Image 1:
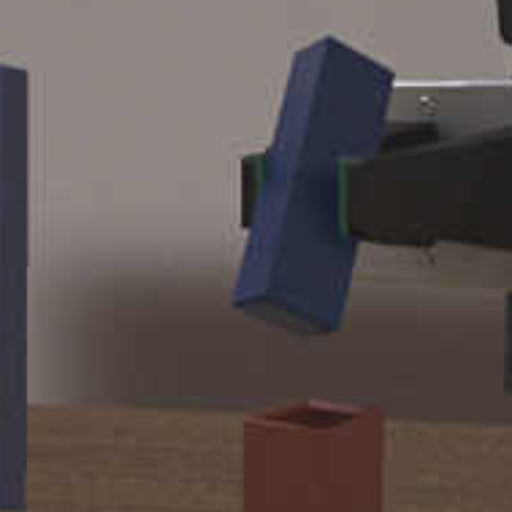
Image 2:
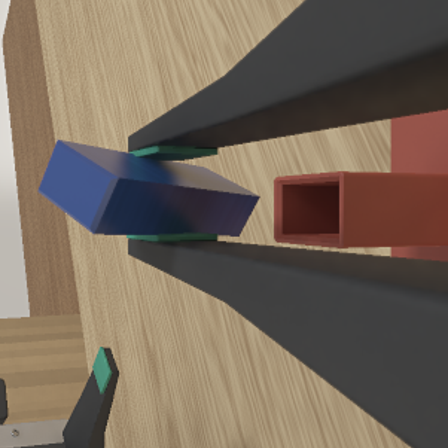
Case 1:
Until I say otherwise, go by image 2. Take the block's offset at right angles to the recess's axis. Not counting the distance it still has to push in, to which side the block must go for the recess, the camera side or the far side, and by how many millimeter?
To the camera side, 9.2 mm.

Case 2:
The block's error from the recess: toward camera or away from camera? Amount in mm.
Away from camera, 9.2 mm.

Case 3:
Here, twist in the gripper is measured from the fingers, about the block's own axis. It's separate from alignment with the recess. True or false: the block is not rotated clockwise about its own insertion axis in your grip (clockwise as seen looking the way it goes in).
False

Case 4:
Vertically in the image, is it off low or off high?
High

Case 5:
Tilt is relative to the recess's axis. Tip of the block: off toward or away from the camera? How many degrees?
Away, 28.9°

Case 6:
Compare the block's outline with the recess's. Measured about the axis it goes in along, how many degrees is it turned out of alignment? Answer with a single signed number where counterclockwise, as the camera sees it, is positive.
-27.3 degrees

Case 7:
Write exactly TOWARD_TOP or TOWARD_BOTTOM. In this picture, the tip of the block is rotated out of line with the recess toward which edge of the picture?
TOWARD_BOTTOM

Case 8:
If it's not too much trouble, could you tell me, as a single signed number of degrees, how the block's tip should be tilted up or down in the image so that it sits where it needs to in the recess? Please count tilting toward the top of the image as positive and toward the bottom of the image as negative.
+2.6°

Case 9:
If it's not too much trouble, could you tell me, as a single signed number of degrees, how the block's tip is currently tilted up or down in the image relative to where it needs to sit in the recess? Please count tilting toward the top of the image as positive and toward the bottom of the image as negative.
-2.6°
